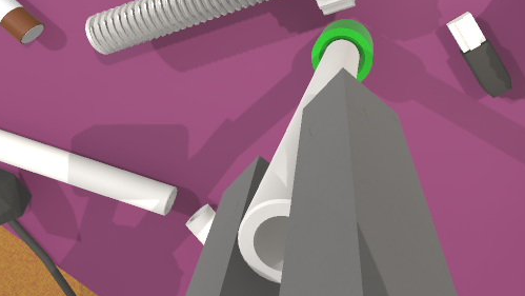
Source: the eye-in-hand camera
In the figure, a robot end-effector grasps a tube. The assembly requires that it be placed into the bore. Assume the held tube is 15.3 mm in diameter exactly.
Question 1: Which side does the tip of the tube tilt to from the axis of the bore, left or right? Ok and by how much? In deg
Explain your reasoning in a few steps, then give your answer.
Tip at (341, 56)
50 mm back along its center line: (331, 90)
If it were straight, that would be at (331, 89)
The difference has a component of 0.1 px right
At about 2.97 px/mm, that's 0.1 / 2.97 = 0.0 mm
Its tail end leans asin(0.0 / 50) = 0° that way
Answer: 0°

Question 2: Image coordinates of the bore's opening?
(341, 58)

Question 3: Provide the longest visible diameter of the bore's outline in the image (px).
40

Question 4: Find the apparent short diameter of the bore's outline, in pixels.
39

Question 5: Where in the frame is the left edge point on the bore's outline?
(321, 57)

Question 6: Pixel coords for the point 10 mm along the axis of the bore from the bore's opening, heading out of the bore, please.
(340, 63)

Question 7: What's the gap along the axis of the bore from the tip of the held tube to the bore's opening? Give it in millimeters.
Unclear from nearly end-on: roughly 0 to 20 mm. A look from the side would help.

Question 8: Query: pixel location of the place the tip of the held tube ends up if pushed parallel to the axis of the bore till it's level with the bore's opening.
(342, 55)

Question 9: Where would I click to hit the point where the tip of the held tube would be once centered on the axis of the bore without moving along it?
(341, 59)
